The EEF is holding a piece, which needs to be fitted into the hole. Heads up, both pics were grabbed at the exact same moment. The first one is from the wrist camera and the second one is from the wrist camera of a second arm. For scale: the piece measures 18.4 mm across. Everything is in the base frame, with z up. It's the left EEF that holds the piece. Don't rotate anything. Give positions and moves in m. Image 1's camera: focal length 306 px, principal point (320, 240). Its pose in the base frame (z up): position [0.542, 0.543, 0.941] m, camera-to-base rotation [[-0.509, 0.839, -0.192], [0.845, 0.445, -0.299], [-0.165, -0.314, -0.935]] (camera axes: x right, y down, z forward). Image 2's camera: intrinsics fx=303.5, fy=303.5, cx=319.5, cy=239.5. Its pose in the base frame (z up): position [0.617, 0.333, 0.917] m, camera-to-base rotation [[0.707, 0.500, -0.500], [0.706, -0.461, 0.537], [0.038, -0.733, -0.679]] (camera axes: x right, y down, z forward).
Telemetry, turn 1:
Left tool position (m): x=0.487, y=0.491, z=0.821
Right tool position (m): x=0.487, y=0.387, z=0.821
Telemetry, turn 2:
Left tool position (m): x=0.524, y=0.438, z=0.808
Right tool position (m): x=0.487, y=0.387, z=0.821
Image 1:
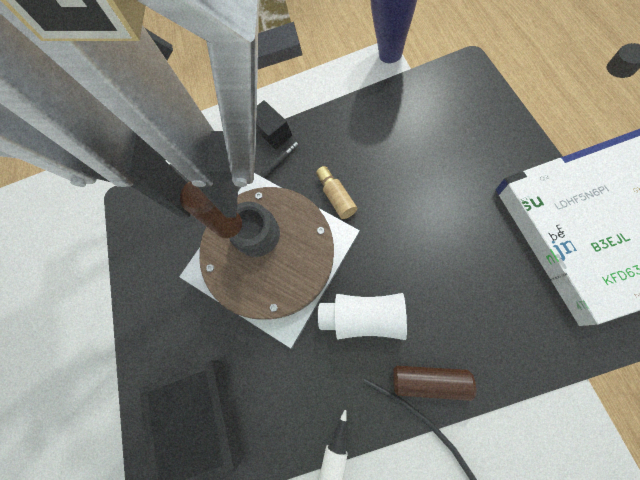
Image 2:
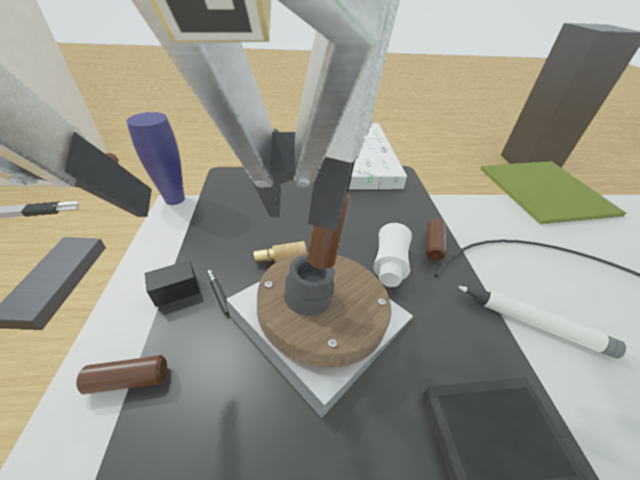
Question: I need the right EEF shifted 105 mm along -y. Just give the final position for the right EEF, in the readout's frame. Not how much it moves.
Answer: x=0.487, y=0.282, z=0.821
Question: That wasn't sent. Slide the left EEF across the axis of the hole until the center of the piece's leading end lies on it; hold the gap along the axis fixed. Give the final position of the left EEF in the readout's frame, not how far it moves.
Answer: x=0.515, y=0.442, z=0.807
